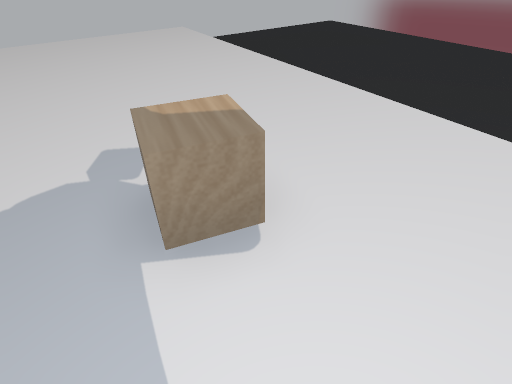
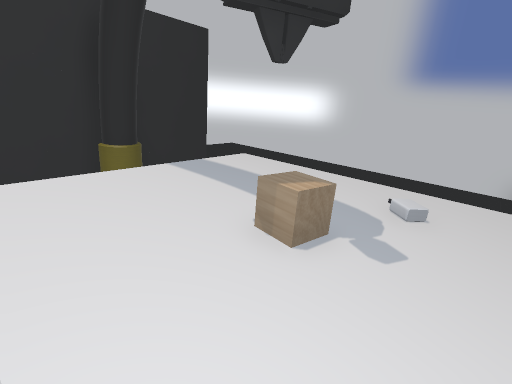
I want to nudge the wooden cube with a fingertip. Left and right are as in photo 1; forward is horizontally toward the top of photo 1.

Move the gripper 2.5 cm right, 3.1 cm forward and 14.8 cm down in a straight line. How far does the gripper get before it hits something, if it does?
About 11.9 cm
